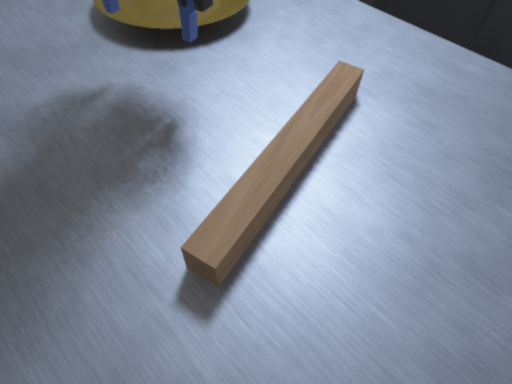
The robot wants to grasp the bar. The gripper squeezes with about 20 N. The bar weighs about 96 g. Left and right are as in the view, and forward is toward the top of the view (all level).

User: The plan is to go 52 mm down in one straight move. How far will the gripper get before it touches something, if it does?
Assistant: All the way
